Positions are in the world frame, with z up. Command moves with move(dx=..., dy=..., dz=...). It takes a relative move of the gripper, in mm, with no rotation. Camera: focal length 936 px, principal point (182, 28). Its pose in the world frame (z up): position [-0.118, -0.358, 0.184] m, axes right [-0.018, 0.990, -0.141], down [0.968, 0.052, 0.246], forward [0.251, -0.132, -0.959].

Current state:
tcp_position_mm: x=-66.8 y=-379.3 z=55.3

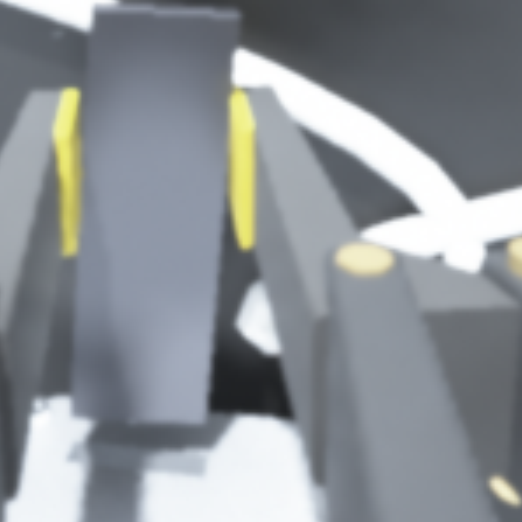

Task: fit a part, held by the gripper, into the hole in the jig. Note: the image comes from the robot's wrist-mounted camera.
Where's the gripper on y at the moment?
-379.3 mm
